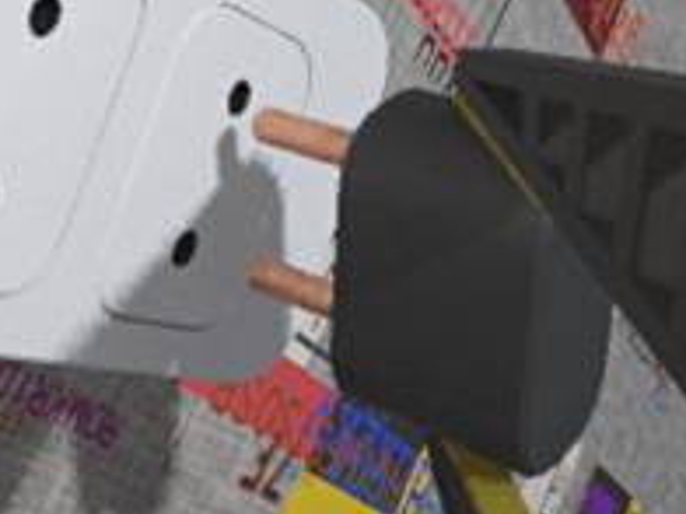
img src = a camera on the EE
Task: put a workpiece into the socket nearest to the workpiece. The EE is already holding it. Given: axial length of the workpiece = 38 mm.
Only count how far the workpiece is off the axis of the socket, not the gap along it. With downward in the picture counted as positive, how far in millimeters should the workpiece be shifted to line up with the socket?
-0.7 mm
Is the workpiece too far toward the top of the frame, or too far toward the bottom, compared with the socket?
Too far toward the bottom
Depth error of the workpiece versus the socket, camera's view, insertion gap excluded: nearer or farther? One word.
farther
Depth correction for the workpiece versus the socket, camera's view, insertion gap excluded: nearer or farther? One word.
nearer
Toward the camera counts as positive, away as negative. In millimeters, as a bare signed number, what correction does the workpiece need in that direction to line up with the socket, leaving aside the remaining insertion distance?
2.6
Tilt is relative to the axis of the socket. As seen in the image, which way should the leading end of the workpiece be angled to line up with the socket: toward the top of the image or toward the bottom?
top
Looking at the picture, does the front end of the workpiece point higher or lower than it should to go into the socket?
lower
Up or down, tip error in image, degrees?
Down 2°
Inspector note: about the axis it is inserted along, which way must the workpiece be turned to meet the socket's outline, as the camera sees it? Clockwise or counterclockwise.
clockwise
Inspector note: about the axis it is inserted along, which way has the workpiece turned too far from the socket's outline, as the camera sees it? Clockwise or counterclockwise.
counterclockwise
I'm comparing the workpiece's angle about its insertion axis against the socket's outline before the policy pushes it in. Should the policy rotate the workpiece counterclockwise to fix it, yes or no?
No.
